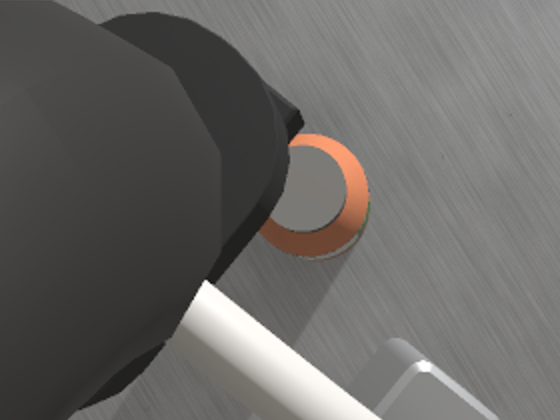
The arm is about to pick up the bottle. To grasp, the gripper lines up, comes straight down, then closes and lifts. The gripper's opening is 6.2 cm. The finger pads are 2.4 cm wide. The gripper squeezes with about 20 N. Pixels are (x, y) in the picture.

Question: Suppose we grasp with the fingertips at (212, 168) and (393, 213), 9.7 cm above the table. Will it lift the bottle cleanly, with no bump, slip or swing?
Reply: Yes
